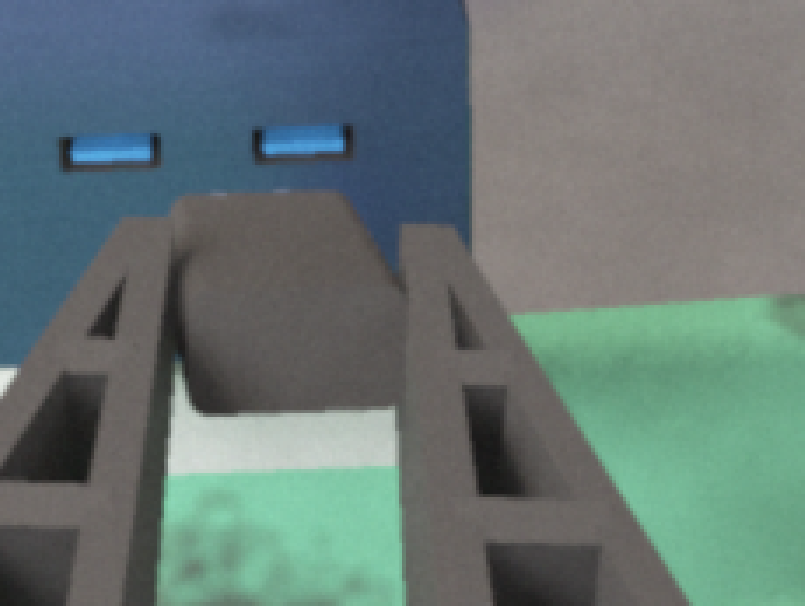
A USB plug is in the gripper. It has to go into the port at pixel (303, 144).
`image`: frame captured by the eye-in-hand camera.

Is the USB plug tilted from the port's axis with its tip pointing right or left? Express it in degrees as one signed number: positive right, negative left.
-5.5
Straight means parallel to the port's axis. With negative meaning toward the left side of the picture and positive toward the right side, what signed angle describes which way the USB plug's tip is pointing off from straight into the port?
-5.5°
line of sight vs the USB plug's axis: 14.5°
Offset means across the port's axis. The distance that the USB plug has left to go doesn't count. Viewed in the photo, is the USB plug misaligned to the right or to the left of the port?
Left
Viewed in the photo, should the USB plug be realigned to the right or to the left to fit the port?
Right
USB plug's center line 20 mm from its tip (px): [269, 264]
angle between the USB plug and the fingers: 28.8°
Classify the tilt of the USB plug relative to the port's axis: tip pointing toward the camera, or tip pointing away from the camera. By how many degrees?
20.3° away
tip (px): [251, 212]
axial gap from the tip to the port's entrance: 21.9 mm
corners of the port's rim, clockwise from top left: [251, 128], [354, 123], [355, 160], [253, 164]
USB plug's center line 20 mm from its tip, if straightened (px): [251, 335]
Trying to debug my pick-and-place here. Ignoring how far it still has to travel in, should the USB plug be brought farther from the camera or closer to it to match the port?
Farther
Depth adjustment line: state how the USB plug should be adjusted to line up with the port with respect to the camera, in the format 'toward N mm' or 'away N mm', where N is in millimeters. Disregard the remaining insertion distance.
away 5.3 mm
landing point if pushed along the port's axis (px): [251, 107]
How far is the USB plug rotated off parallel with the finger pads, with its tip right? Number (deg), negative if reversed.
-6.4
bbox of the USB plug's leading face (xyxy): [196, 190, 306, 235]
